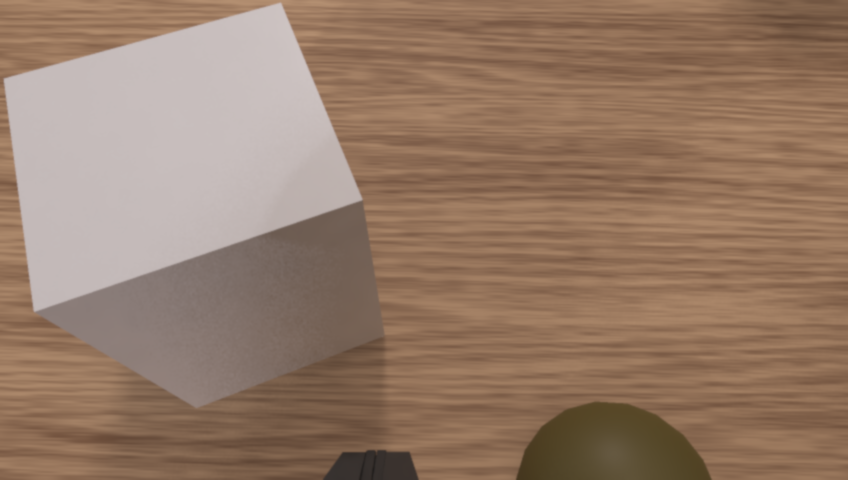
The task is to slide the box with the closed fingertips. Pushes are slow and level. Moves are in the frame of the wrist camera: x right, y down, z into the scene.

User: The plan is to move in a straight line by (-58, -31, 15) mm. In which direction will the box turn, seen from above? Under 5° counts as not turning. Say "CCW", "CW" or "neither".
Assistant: CW

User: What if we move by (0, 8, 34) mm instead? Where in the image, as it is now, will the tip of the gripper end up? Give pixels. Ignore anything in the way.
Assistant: (385, 446)

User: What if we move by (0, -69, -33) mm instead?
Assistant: (363, 164)

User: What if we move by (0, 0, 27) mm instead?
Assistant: (383, 427)

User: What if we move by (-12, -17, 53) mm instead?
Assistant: (351, 351)
